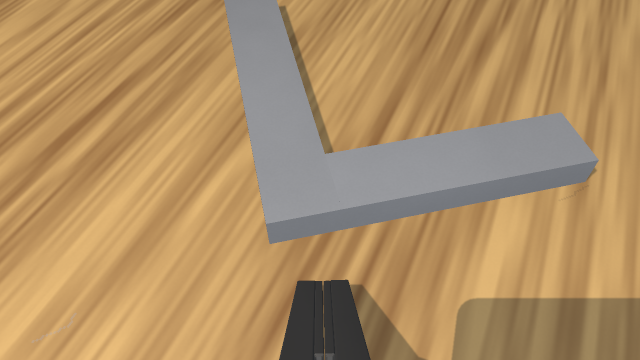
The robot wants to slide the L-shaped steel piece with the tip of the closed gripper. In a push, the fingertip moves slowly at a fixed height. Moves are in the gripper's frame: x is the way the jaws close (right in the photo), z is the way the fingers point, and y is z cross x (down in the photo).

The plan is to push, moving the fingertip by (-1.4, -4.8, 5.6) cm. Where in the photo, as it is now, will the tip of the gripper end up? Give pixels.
(283, 125)

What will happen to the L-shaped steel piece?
It slides, and turns clockwise by about 25° (seen from above).

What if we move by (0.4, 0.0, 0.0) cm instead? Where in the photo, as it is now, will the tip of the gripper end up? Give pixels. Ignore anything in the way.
(335, 301)
